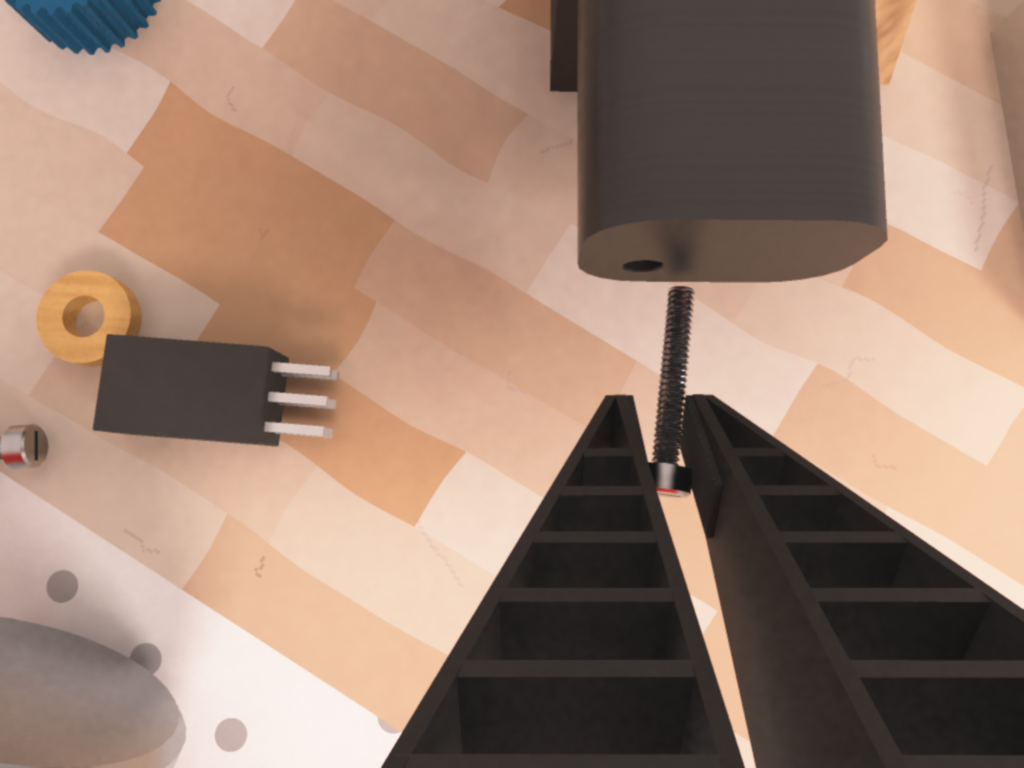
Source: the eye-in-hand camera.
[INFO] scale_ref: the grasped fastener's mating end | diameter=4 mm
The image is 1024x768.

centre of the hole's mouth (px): (643, 266)
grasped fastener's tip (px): (681, 290)
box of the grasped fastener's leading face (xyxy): [668, 285, 695, 295]
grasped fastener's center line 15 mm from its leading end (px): (672, 390)
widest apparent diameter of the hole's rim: 40 px
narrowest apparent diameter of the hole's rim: 11 px
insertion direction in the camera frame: [0.01, -0.99, 0.13]
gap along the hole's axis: 1.5 mm
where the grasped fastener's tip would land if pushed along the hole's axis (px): (681, 280)

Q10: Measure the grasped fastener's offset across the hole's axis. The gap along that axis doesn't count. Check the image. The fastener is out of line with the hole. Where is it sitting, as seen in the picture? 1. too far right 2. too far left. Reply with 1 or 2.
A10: 1

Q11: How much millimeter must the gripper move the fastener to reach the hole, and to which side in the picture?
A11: 5.3 mm to the left

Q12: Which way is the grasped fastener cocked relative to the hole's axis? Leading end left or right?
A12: right

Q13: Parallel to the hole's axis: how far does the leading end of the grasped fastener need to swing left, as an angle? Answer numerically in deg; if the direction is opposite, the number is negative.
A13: +6

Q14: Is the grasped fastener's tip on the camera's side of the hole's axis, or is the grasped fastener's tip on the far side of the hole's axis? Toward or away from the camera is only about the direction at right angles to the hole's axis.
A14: far side

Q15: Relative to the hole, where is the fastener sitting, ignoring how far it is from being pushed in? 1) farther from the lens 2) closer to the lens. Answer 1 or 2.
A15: 1

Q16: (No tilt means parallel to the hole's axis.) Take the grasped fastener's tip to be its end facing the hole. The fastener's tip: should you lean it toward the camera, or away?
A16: toward

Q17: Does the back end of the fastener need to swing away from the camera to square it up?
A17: Yes
